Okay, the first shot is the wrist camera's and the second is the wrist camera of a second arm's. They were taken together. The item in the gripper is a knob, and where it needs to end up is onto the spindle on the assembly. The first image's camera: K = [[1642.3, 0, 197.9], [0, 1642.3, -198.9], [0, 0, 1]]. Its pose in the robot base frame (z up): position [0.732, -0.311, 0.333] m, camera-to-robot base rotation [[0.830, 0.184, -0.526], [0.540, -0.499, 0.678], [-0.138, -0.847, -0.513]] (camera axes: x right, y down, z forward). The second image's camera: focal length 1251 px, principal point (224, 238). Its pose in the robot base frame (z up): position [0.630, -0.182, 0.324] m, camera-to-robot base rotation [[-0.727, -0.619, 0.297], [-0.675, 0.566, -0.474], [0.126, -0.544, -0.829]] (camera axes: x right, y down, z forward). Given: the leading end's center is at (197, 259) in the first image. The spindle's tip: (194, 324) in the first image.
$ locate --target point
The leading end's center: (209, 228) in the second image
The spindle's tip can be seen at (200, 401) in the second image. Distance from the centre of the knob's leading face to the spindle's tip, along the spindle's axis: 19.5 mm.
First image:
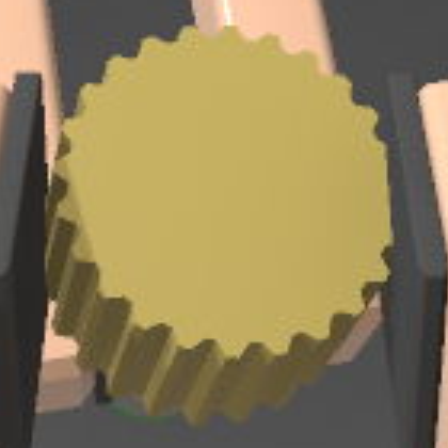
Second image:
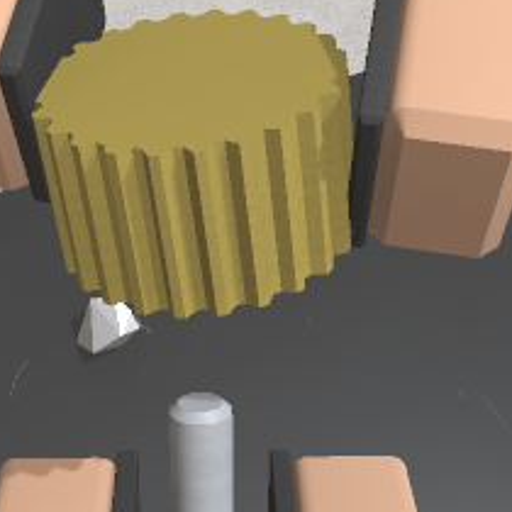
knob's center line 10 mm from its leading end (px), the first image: (218, 211)
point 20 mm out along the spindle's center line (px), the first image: (219, 303)
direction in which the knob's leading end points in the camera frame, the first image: [-0.17, 0.61, 0.78]
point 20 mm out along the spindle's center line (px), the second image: (196, 211)
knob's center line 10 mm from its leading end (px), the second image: (195, 133)
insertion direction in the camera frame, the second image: [0.01, 0.95, 0.32]
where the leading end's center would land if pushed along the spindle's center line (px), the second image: (212, 419)
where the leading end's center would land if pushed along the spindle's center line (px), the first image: (176, 284)
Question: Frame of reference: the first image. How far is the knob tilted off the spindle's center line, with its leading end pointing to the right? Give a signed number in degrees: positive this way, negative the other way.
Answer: -4
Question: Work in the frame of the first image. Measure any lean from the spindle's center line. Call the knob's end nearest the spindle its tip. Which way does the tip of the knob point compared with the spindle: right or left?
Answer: Left
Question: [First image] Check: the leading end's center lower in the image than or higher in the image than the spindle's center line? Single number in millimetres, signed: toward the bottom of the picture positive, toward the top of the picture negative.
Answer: -4
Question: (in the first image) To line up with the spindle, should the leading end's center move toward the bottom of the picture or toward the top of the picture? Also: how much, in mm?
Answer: 4 mm down
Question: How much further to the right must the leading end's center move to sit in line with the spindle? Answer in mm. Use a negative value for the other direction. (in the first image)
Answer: 2
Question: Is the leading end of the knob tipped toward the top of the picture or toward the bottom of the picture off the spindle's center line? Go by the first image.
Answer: down
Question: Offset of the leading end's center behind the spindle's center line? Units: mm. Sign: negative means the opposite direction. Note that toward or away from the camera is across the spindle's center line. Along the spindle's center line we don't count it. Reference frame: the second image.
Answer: -4
